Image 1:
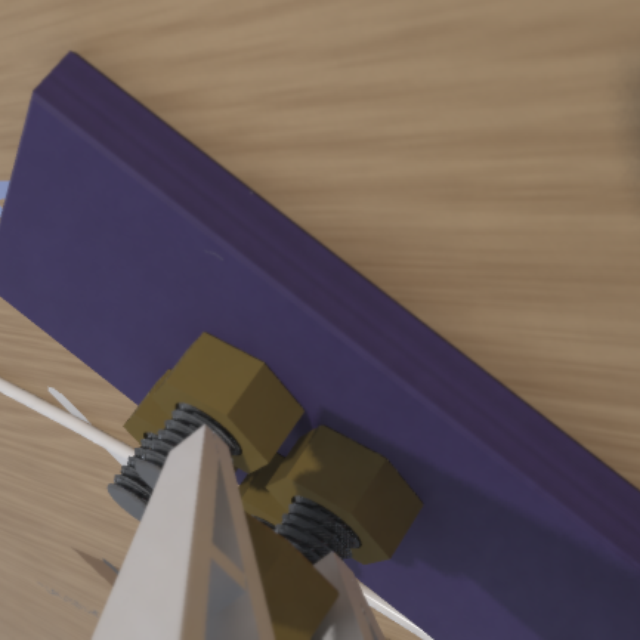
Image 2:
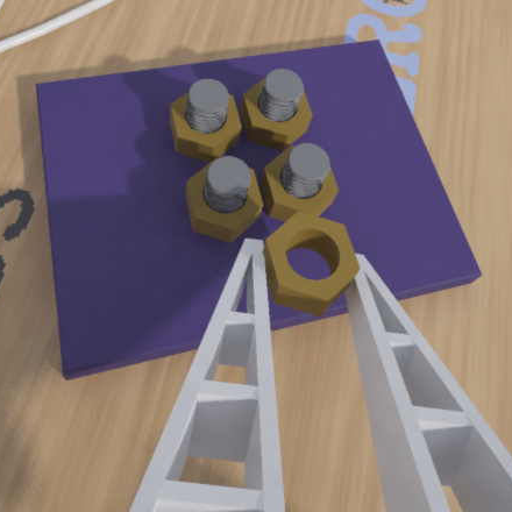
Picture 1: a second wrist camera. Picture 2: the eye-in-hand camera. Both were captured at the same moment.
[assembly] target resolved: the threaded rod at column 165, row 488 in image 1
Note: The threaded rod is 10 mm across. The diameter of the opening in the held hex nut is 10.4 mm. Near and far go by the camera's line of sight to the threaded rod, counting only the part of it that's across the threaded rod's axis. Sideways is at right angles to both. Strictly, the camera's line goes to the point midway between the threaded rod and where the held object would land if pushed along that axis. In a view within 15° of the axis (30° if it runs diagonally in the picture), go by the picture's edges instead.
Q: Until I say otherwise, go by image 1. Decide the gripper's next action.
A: Tilt the held hex nut's rear end 5 degrees to the near side, pivoting on its leading end. Move the held hex nut 12.7 mm left and 23.9 mm to the far side. Then slide it straight on.
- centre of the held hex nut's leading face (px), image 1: (267, 542)
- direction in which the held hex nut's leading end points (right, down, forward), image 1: [0.61, -0.73, 0.32]
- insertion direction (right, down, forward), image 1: [0.58, -0.71, 0.40]
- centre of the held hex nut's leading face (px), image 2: (304, 272)
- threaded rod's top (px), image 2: (309, 160)
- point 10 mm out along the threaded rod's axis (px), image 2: (318, 139)
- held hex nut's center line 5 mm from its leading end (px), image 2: (309, 261)
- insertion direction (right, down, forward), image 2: [-0.14, 0.55, 0.83]
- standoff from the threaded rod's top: 3.6 mm
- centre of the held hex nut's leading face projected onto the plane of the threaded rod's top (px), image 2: (301, 278)
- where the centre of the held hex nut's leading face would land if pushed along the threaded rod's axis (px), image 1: (286, 513)
